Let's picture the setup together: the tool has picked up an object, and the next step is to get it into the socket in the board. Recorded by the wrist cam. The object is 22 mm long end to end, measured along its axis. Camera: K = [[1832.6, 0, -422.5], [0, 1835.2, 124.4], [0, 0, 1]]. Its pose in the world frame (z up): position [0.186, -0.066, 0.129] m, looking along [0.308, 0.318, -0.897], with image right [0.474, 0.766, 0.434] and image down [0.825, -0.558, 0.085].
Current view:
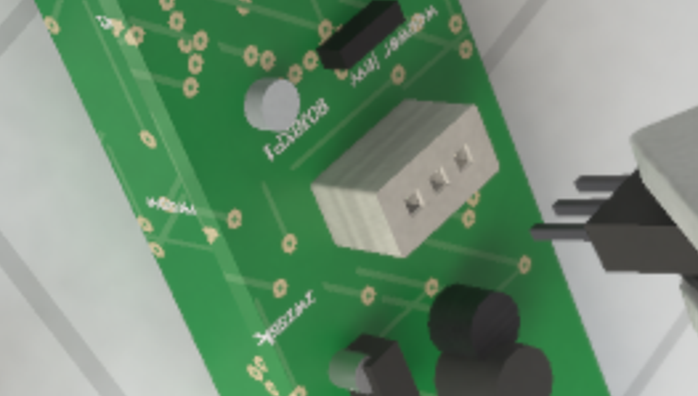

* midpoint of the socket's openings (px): x=439, y=180
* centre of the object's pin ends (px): x=557, y=207
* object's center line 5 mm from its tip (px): x=614, y=207
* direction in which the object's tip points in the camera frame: [-0.44, 0.04, 0.90]
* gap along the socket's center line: 11.1 mm
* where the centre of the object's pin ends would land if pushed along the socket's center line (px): x=442, y=191
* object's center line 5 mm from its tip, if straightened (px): x=613, y=215
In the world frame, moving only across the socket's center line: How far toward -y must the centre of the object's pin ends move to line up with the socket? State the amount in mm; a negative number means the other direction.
-0.1
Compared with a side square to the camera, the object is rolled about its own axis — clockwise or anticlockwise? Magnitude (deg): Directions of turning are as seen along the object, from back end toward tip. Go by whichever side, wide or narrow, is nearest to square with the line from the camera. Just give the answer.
anticlockwise, 34.0°
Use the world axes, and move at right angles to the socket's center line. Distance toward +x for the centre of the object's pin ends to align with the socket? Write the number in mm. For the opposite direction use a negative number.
-1.1
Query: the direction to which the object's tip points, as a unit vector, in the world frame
[0.10, -0.08, -0.99]
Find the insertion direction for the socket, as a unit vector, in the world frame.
[0.00, 0.00, -1.00]
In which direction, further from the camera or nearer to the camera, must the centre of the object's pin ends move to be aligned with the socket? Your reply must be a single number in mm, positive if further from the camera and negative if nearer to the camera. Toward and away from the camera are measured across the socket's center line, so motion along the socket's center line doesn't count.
-0.6
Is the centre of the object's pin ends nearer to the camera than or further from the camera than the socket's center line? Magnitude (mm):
further, 0.6 mm
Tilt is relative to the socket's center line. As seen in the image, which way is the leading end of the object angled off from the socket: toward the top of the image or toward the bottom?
bottom
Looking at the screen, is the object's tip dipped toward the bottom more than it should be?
Yes
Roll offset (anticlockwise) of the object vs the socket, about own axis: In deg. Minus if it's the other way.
-1.2
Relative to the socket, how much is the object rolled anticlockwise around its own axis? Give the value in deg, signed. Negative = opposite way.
-1.2
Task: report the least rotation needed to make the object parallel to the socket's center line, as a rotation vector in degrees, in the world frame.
[4, 6, 0]
